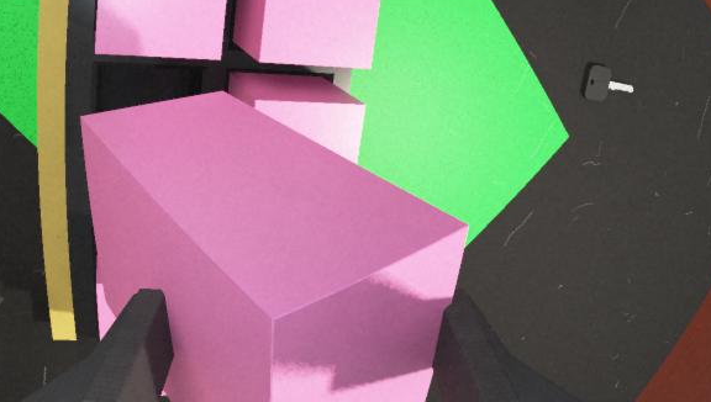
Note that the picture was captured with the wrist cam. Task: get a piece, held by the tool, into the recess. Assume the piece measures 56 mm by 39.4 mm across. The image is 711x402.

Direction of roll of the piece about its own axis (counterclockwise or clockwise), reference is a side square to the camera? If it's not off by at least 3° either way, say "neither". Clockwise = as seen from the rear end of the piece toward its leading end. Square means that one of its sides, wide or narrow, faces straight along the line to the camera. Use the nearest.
Clockwise

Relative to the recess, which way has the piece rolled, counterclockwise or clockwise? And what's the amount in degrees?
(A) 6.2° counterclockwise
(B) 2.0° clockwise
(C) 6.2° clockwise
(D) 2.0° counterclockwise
A

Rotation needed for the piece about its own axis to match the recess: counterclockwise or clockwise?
Clockwise

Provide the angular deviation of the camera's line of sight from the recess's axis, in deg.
18.6°

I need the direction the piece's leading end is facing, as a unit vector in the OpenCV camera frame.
[-0.60, -0.29, 0.74]

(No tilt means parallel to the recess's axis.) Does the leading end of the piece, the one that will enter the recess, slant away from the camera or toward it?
toward

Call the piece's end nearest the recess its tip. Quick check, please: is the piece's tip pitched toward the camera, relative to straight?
Yes

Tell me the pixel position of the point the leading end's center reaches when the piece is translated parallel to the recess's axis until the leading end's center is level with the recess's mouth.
(148, 125)

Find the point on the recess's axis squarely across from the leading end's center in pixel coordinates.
(158, 222)

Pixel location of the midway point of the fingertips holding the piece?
(301, 327)

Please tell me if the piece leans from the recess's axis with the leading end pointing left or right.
Left

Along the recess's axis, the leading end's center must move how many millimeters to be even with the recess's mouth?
70.4 mm

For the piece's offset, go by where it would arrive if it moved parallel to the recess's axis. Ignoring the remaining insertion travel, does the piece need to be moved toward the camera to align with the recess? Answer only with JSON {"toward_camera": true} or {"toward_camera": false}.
{"toward_camera": false}

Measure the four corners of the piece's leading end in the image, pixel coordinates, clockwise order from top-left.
(80, 116), (222, 90), (224, 262), (105, 301)

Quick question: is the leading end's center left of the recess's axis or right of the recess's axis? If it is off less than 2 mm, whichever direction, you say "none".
none

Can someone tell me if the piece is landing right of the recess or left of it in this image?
It's landing right of it.

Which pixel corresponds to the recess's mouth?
(147, 141)

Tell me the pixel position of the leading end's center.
(160, 200)

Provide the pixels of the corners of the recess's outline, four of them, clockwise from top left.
(97, 66), (203, 71), (194, 208), (95, 207)
